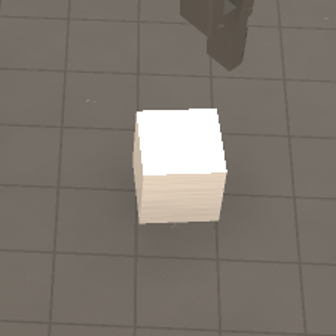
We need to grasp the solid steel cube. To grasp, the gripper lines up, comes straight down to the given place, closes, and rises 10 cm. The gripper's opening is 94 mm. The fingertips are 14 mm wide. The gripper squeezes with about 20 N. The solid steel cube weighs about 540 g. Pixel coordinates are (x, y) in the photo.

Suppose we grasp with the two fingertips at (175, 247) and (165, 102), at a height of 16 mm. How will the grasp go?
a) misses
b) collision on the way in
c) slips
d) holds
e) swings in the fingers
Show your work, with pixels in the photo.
Way in: clear.
The fingers overlap it by 25 mm from their tips.
Width at the pads: 41 mm
Once gripped, the pads press on it head-on.
Weight: about 540 g
Center of mass: (177, 166), 3 mm horizontally from the middle of where it's gripped
The pads can hold that.
Answer: d
